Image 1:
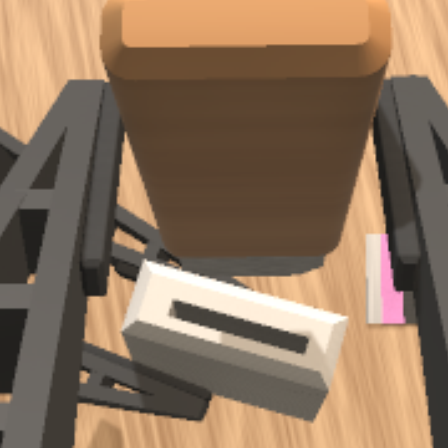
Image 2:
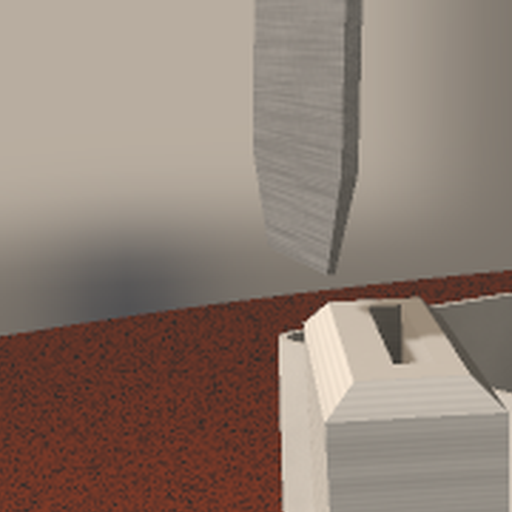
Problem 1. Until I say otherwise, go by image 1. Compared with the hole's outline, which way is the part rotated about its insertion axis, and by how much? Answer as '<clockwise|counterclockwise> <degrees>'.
counterclockwise 17
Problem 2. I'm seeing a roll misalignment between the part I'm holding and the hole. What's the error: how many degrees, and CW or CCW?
17° CCW
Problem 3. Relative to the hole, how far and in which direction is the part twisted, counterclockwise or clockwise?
It's twisted 17° counterclockwise.
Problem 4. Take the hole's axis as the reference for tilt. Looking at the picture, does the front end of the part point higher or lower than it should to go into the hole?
higher
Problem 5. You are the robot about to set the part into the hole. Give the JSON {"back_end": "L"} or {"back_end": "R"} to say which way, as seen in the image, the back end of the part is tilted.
{"back_end": "L"}
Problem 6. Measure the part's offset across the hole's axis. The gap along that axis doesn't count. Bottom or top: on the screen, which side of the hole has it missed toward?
top
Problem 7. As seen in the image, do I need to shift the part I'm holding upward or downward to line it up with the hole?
downward
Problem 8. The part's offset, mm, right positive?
2 mm
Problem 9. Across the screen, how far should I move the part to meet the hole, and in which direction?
2 mm to the left
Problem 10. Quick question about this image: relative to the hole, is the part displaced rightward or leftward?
It's displaced rightward.
